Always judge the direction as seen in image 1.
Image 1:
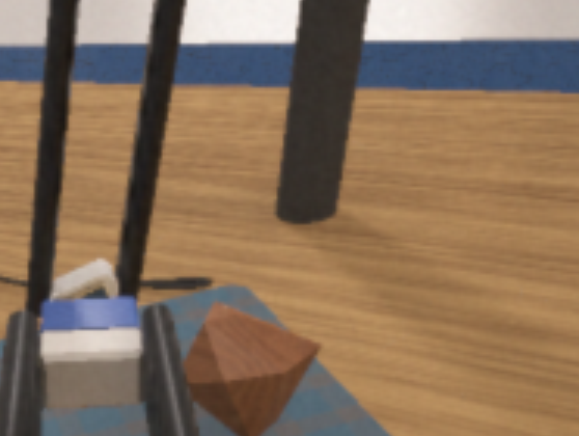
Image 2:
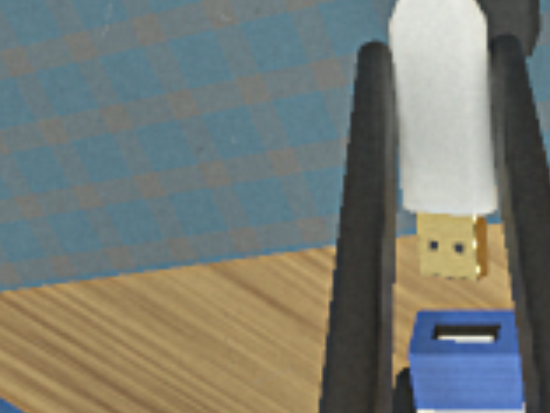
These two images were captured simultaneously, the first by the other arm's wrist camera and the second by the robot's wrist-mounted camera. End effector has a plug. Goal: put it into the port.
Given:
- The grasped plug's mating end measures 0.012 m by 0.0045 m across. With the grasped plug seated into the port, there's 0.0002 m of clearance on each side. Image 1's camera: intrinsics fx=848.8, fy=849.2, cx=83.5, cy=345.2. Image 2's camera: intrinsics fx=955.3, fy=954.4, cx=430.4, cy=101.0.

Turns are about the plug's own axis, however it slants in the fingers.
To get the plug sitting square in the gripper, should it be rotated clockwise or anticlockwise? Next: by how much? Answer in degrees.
Clockwise, 31°
